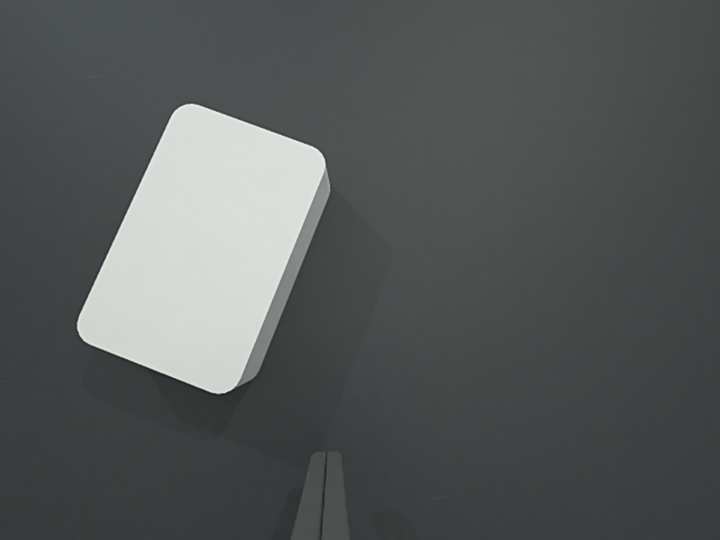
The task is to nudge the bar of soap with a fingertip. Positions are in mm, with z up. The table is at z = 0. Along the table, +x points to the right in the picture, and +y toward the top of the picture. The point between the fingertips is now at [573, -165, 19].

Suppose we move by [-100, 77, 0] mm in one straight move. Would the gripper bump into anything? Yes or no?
Yes

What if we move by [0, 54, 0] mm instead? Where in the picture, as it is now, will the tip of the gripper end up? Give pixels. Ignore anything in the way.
[329, 278]
